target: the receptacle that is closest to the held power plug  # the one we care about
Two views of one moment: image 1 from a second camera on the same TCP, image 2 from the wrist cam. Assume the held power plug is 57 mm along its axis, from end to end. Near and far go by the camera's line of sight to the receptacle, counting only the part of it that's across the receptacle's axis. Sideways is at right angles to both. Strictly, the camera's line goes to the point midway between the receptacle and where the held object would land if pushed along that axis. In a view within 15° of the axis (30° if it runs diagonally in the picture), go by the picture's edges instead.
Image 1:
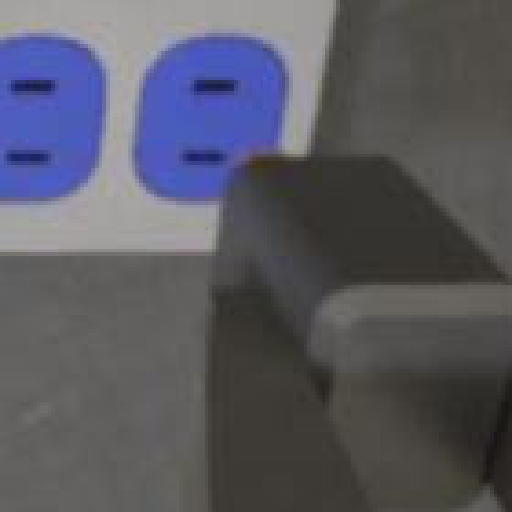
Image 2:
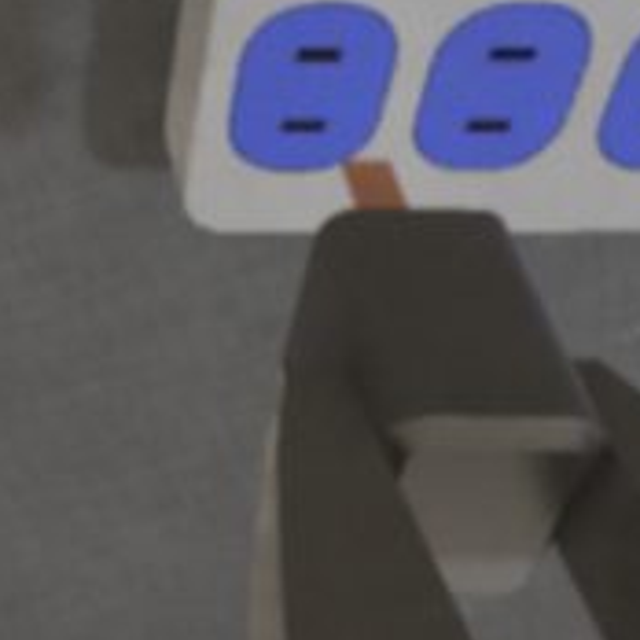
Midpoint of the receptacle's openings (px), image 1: [209, 122]
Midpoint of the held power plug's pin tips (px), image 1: [254, 194]
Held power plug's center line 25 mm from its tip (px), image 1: [312, 276]
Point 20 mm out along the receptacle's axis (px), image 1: [240, 177]
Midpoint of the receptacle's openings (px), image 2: [311, 91]
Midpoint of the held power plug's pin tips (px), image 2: [354, 199]
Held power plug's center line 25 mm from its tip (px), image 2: [397, 323]
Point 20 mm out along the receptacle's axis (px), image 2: [342, 164]
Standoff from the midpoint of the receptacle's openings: 27.3 mm
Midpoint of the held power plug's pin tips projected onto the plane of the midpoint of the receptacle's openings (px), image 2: [310, 96]
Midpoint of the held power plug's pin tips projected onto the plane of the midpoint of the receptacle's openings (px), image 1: [209, 117]

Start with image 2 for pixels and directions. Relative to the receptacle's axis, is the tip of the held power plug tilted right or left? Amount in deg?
Right, 2°

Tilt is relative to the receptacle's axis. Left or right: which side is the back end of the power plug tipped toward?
Left

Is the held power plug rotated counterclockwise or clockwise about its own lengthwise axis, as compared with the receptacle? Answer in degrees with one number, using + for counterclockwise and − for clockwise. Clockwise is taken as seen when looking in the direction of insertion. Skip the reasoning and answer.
0

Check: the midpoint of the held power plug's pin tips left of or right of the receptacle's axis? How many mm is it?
Left, 0.4 mm

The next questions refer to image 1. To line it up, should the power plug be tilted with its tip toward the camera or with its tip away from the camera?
Tilt it 2° with its tip toward the camera.

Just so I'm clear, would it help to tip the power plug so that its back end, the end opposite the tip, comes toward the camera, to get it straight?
No
